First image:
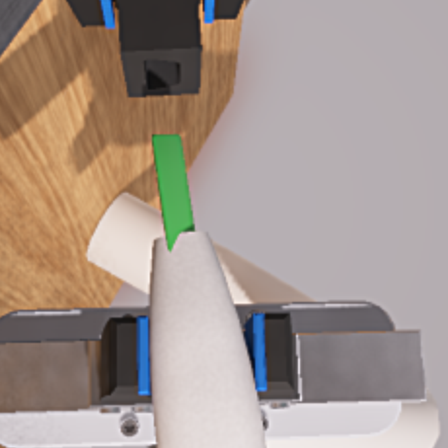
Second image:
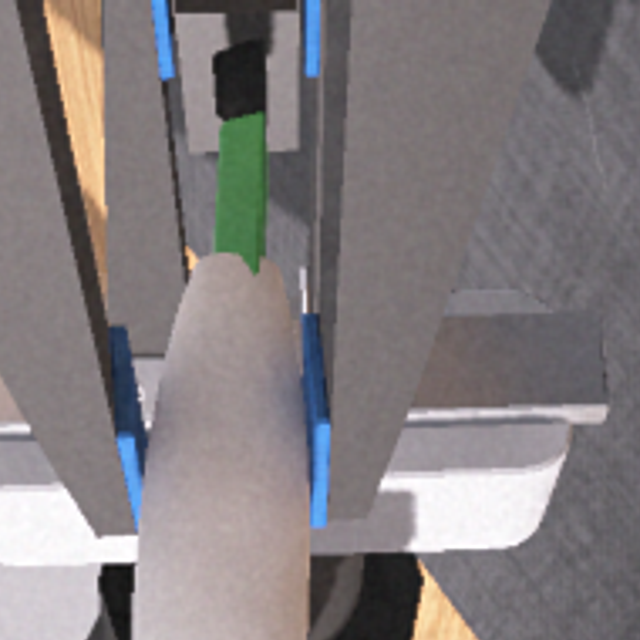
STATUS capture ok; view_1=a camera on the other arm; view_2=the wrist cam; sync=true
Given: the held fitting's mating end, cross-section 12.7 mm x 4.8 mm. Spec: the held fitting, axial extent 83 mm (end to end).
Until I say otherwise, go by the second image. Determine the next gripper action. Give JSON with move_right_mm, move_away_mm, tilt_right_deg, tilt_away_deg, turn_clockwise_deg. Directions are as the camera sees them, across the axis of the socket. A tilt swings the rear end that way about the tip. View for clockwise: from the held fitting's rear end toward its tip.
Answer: {"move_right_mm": -0.1, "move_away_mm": 3.0, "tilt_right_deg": 5, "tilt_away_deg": 0, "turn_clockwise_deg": 0}
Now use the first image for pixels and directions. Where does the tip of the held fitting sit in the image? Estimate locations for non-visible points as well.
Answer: (166, 143)
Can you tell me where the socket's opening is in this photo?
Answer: (162, 74)
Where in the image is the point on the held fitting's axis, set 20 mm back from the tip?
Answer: (183, 261)
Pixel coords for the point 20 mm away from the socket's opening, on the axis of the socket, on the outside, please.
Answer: (169, 191)
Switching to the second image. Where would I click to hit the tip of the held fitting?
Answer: (244, 152)
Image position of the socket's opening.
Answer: (240, 86)
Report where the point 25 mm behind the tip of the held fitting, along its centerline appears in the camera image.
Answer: (235, 361)
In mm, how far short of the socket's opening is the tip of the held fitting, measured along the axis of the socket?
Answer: 11 mm
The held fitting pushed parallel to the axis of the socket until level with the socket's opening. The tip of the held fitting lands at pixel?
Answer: (240, 65)
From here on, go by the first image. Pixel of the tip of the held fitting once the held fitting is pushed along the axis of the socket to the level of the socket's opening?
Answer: (162, 81)
